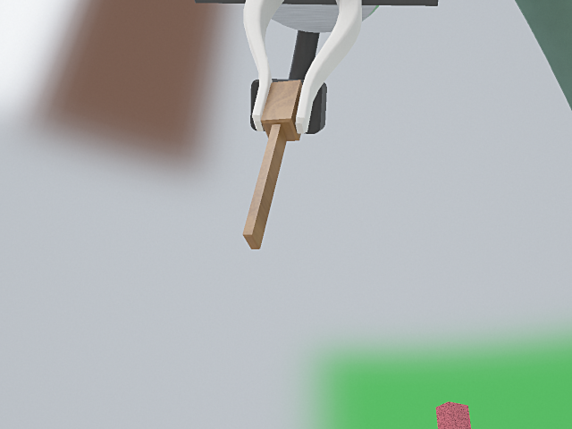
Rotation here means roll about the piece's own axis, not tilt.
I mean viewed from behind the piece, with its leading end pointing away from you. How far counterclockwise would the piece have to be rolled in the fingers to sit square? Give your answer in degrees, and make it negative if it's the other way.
9
